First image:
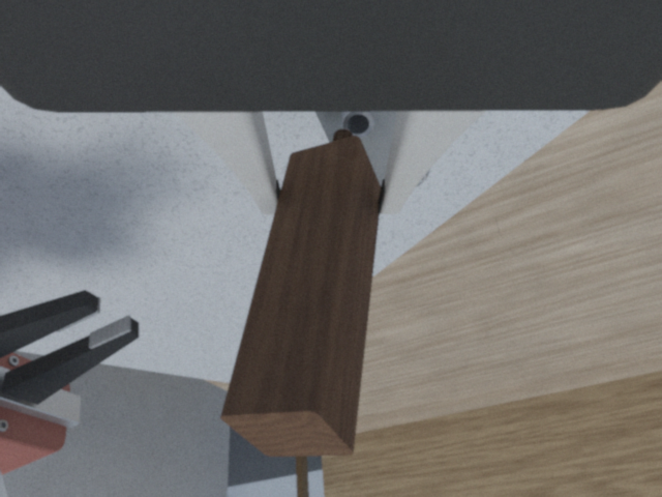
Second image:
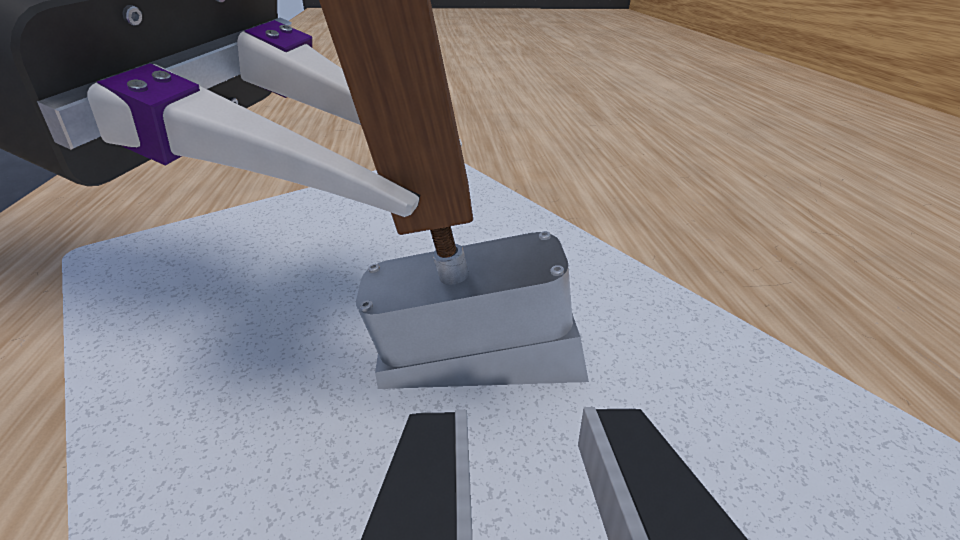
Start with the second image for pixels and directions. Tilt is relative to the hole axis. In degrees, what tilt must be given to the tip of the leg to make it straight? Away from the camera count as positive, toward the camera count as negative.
-9°

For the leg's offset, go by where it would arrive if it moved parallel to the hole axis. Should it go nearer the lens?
No
